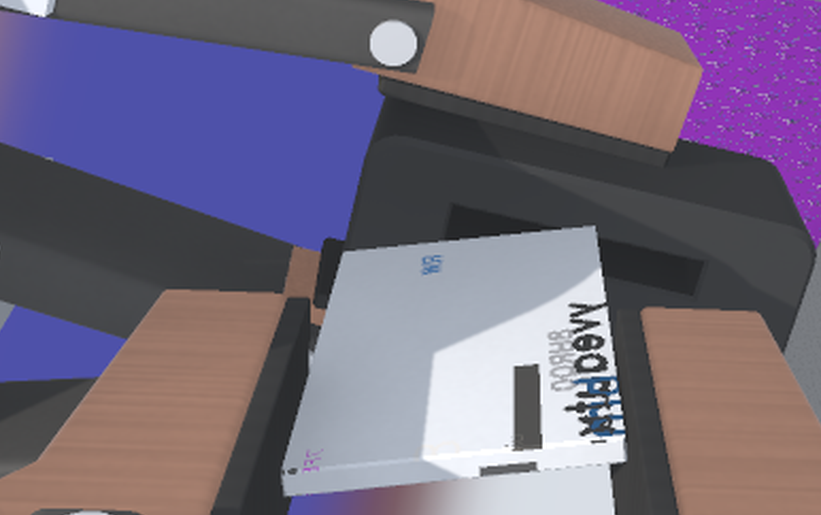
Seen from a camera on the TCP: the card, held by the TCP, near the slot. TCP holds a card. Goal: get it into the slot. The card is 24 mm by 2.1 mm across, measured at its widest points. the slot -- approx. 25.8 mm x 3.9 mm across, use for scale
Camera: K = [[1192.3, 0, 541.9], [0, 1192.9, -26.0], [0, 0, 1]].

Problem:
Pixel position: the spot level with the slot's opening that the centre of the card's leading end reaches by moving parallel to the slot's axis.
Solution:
(472,226)

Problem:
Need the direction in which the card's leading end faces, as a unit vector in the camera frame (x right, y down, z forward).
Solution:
[-0.02, -0.25, 0.97]

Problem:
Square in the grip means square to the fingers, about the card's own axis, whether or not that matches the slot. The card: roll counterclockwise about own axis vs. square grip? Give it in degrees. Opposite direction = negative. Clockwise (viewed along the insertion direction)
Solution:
9

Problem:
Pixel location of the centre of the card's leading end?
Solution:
(470,247)

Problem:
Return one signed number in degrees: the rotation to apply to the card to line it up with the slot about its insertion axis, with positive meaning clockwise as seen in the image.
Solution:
20

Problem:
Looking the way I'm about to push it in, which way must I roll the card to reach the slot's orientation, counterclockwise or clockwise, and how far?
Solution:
Clockwise, 20°.

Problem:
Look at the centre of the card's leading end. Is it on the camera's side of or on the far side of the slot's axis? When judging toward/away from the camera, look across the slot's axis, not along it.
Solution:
camera's side

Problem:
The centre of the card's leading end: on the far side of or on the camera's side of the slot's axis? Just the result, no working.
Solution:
camera's side

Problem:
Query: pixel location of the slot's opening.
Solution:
(574,252)

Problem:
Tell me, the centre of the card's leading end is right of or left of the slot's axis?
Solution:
left

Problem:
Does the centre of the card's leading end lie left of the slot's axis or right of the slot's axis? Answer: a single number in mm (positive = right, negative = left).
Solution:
-10.1

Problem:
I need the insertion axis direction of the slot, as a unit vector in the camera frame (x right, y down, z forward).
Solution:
[-0.01, -0.26, 0.97]

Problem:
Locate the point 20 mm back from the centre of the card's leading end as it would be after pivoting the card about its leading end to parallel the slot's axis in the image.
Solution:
(457,369)

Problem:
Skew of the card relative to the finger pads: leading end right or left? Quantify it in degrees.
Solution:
0 degrees
